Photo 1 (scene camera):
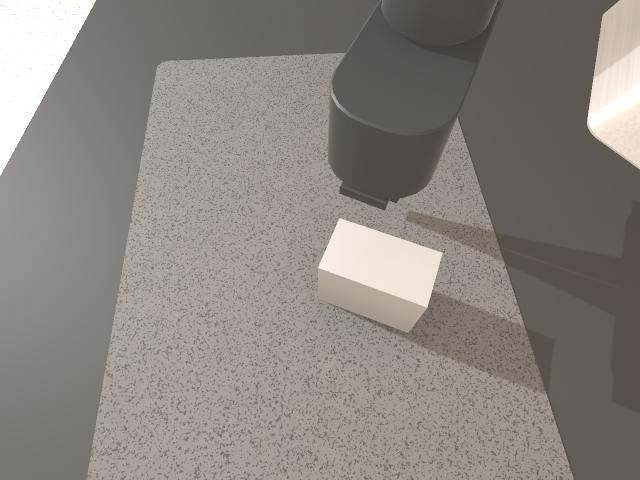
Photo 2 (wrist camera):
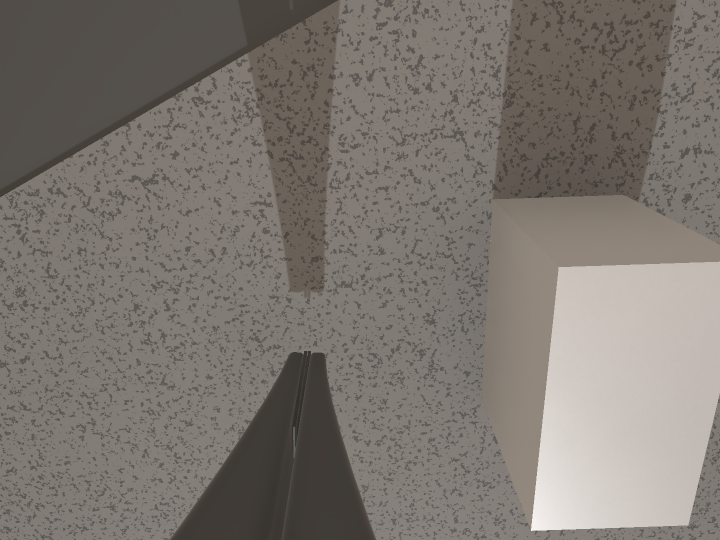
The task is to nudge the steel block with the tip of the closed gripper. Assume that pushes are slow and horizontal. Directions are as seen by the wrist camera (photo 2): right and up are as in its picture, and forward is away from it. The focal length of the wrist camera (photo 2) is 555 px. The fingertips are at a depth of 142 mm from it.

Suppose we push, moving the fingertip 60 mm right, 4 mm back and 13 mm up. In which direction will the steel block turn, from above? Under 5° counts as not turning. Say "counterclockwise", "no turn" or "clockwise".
no turn
